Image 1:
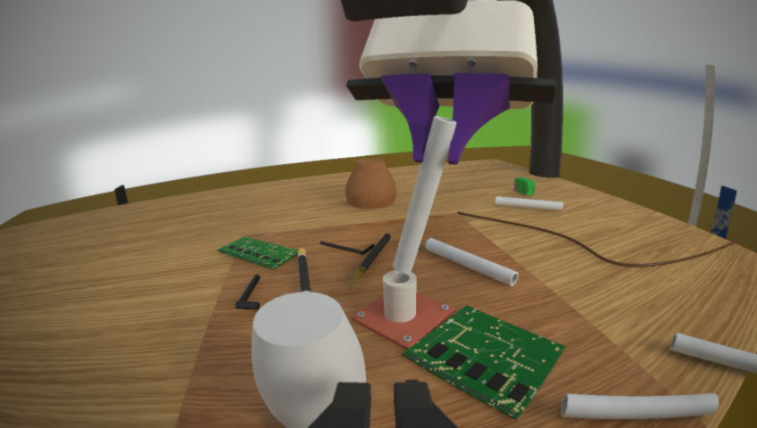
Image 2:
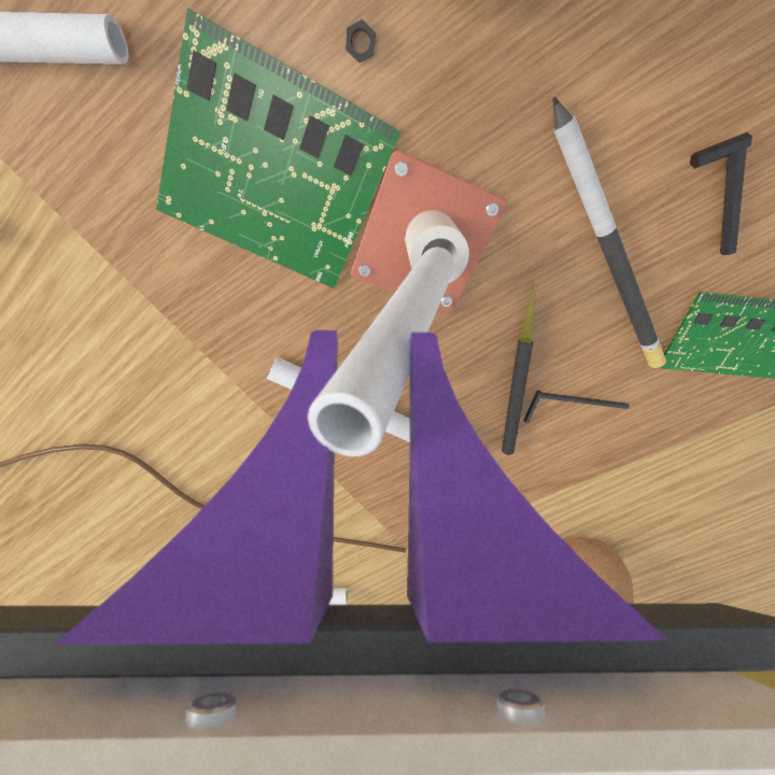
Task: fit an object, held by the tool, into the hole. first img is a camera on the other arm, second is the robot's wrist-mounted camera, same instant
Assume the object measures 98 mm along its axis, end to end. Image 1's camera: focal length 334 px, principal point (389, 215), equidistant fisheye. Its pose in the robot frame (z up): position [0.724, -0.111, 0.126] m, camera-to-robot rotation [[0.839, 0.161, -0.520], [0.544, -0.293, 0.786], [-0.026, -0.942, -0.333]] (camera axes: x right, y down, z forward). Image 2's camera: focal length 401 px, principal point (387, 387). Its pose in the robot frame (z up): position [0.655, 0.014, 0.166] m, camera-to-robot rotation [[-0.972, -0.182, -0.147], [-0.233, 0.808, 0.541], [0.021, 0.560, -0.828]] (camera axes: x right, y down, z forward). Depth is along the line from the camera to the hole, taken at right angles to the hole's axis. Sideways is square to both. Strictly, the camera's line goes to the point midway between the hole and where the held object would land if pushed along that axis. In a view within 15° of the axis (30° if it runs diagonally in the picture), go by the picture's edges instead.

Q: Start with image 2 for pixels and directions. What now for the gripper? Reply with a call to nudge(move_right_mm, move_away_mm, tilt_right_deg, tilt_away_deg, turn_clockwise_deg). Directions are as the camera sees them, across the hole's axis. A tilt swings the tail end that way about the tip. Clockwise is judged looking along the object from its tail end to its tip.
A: nudge(1.8, 0.1, 13, 9, 0)
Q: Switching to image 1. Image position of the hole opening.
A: (399, 278)
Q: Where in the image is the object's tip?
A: (402, 267)
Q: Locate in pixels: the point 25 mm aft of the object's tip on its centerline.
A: (412, 235)
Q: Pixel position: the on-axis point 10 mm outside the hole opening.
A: (399, 264)
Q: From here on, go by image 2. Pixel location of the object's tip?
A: (437, 265)
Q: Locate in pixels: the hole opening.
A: (439, 256)
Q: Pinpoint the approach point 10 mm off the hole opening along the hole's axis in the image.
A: (442, 265)
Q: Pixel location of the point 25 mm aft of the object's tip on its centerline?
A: (424, 286)
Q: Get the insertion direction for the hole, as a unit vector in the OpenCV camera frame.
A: [-0.02, -0.56, 0.83]
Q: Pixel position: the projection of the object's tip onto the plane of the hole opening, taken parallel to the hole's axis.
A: (434, 258)
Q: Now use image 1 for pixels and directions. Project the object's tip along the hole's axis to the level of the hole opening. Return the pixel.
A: (402, 277)
